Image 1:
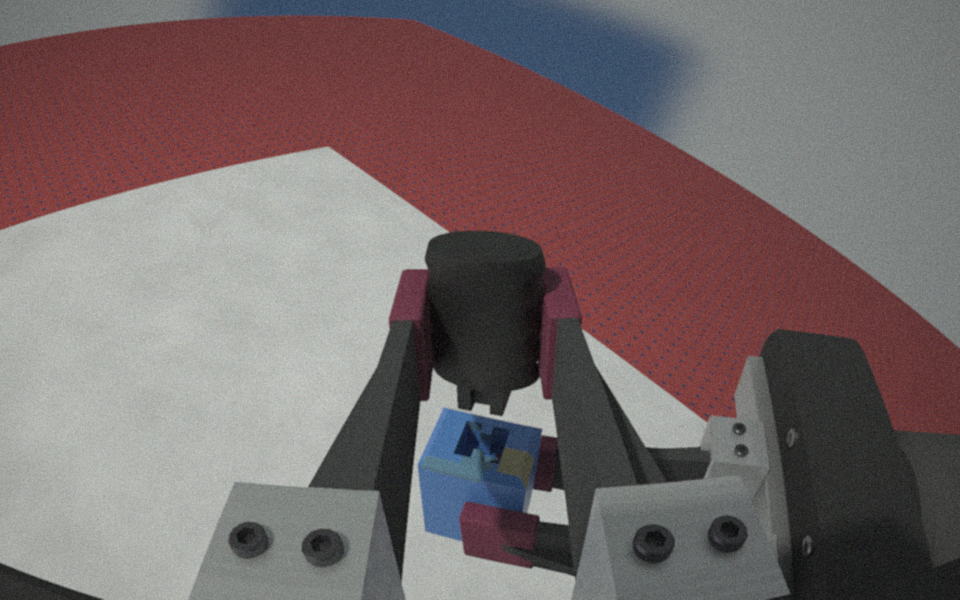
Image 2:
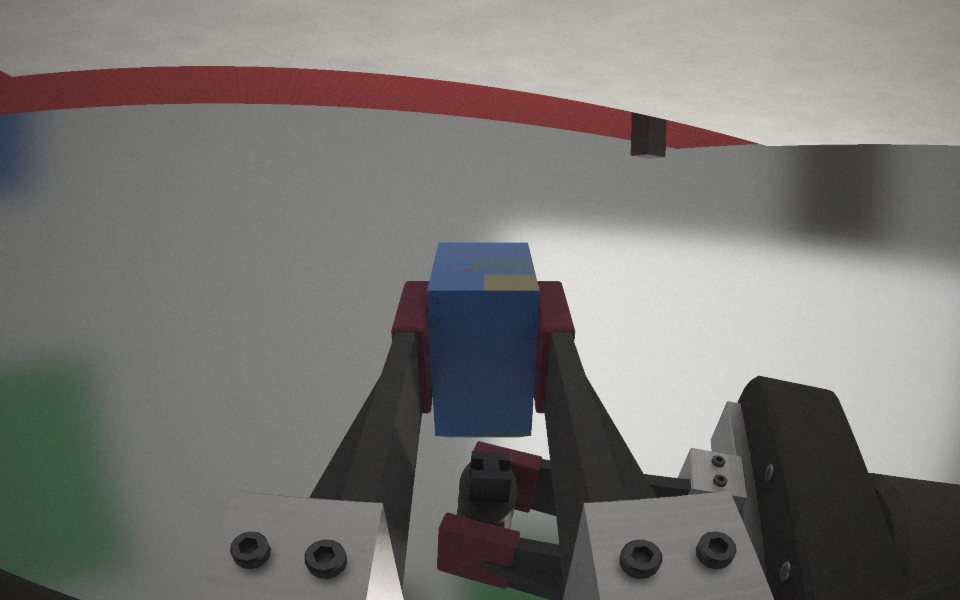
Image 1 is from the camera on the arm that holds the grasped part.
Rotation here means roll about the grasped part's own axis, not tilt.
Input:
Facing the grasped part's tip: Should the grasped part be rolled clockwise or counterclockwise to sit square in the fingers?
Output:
clockwise

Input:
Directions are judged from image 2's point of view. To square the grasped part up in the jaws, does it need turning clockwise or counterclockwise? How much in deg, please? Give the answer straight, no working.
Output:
15° clockwise

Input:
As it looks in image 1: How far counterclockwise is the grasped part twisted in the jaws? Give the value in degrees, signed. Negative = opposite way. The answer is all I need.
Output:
-15
